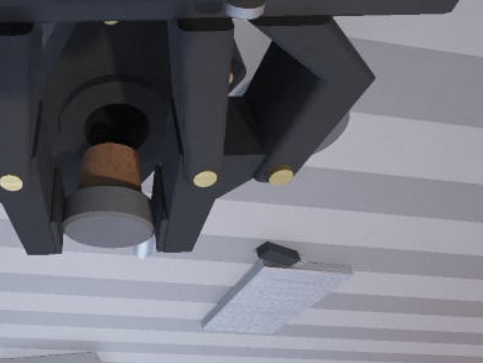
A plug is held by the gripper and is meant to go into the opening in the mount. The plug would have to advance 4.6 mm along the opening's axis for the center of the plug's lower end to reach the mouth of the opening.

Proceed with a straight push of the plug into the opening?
No. Tilt the plug's back end 4° to the right and 13° toward the viewer, pivoting on its leading end. Move the plug 1.9 mm to the right and 7.0 mm toward the viewer. Then push it straight in.
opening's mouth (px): (117, 130)
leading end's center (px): (111, 159)
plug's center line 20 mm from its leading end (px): (108, 220)
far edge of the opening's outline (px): (117, 154)
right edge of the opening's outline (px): (150, 129)
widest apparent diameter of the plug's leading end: 56 px
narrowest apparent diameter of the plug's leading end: 30 px
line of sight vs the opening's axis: 41°
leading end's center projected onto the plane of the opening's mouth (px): (111, 148)
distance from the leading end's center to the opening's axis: 7.3 mm
